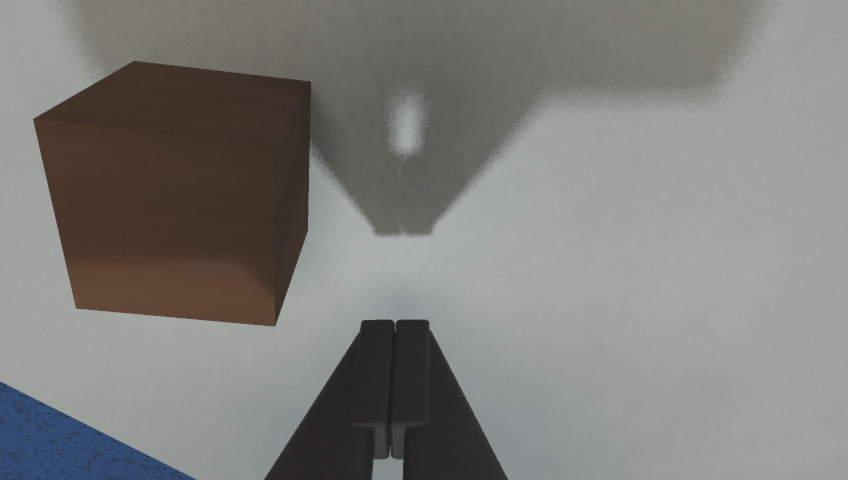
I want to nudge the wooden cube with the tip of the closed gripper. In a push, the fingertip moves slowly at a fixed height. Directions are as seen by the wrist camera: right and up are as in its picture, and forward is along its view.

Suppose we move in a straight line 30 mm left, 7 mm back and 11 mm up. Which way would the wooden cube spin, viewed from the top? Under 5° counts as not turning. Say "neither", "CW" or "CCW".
CW

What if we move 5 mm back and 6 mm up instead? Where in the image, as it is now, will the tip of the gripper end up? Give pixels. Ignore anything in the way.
[394, 311]
